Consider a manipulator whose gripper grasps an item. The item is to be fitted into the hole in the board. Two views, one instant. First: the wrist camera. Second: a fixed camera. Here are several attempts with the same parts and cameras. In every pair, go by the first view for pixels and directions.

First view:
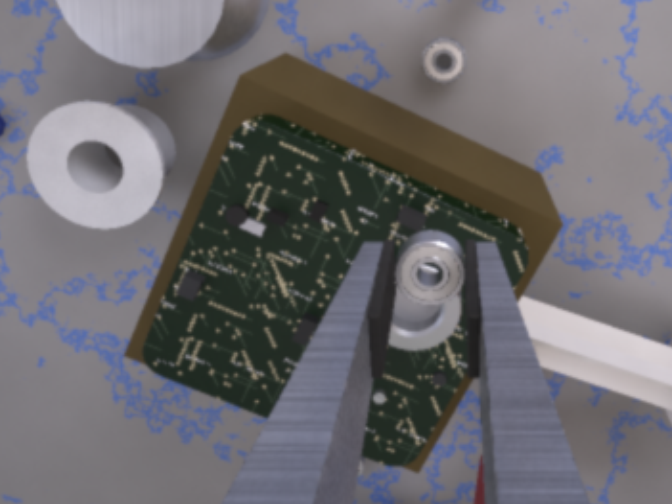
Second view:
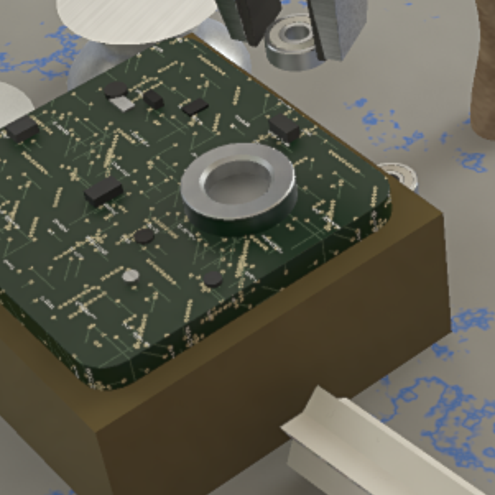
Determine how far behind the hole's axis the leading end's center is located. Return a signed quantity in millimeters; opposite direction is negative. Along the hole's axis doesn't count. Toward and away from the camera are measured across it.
-30.8
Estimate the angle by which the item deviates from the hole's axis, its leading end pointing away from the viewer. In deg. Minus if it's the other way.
0
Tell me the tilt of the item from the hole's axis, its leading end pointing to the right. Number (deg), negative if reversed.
0
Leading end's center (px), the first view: (431, 261)
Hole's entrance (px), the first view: (413, 308)
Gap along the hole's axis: 22.4 mm

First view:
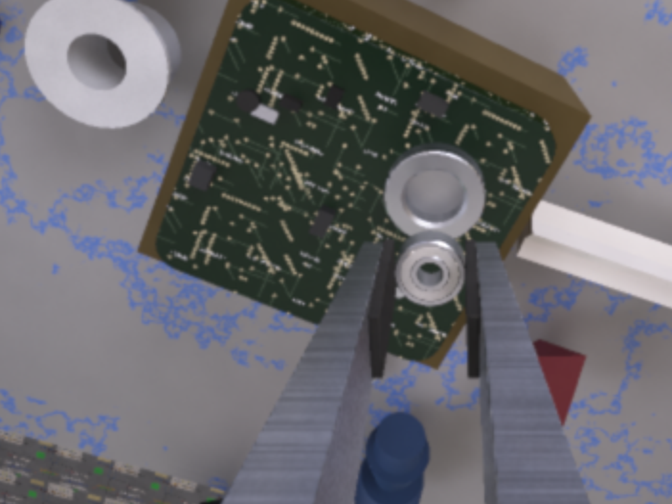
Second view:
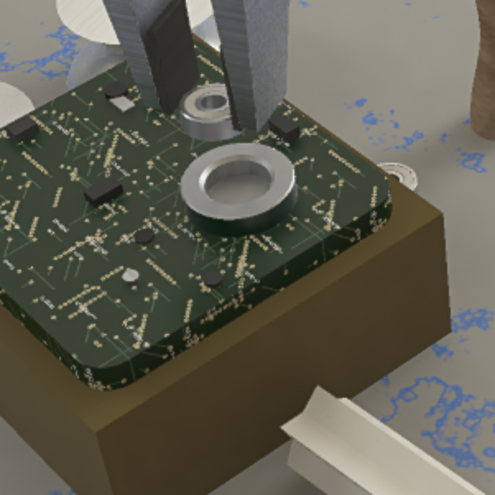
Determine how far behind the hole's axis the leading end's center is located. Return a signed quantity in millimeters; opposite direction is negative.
+5.1
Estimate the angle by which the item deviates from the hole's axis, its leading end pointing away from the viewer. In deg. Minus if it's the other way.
+6
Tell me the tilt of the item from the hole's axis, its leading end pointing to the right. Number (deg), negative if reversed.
0
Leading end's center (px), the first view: (431, 261)
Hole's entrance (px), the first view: (434, 198)
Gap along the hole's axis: 23.8 mm

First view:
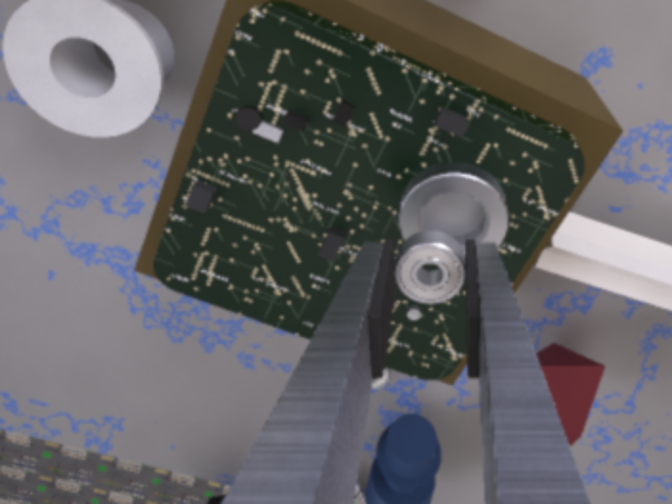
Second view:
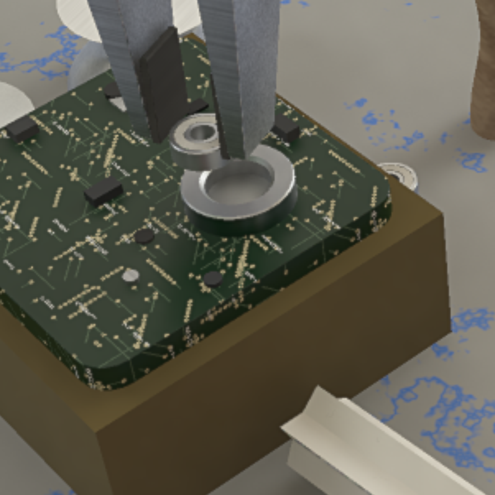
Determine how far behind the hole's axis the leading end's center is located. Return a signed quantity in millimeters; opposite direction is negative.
+3.9
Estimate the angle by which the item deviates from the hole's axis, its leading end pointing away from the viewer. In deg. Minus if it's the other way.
+3
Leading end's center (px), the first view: (431, 260)
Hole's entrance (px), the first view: (453, 222)
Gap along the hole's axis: 11.3 mm

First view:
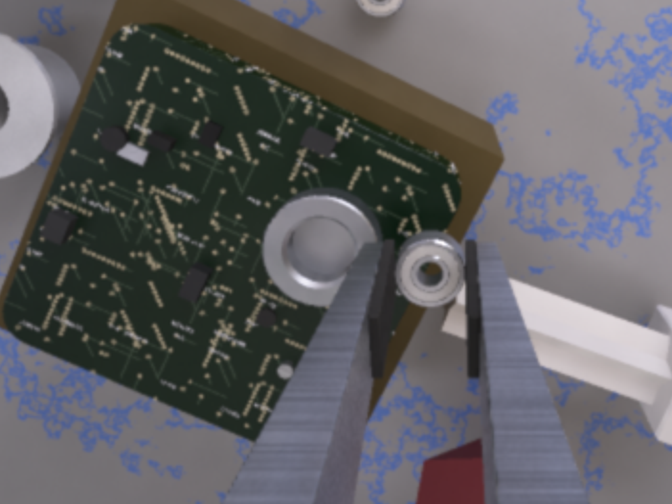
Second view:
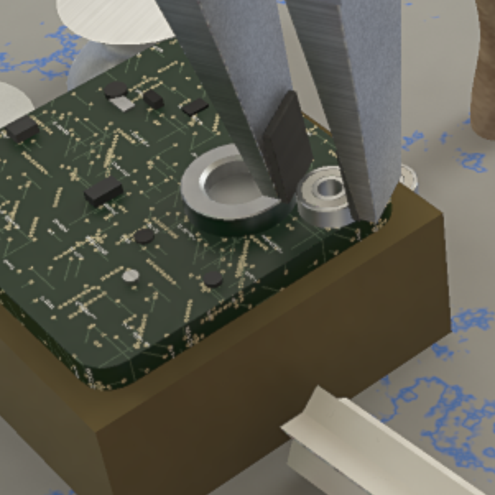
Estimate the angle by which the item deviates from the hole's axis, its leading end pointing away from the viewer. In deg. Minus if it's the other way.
0
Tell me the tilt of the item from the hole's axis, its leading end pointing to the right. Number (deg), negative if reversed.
0
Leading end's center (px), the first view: (431, 262)
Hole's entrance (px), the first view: (320, 252)
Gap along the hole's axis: 1.1 mm
